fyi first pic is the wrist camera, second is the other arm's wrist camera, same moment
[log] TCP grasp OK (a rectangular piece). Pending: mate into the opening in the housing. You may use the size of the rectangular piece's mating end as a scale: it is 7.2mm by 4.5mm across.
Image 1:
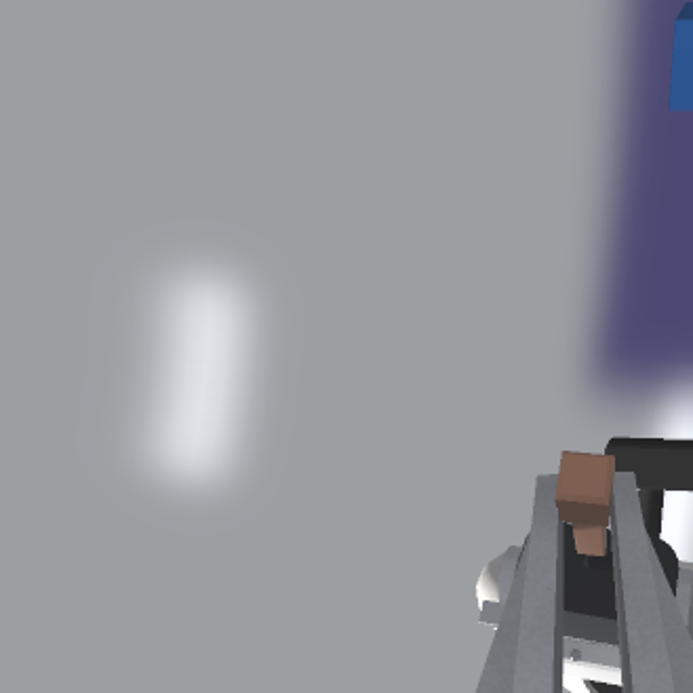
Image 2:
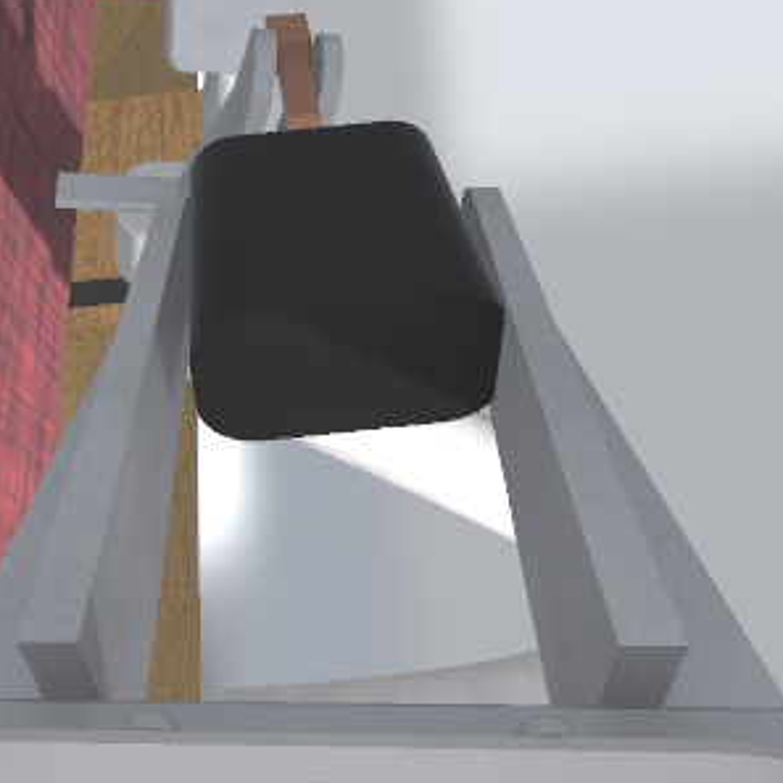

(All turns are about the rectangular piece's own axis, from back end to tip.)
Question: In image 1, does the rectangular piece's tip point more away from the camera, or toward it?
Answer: away
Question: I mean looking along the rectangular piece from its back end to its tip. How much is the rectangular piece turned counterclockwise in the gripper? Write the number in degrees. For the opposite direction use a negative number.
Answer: -9
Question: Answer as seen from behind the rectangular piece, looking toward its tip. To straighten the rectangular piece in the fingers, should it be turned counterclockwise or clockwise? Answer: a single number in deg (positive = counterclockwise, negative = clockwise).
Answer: +9
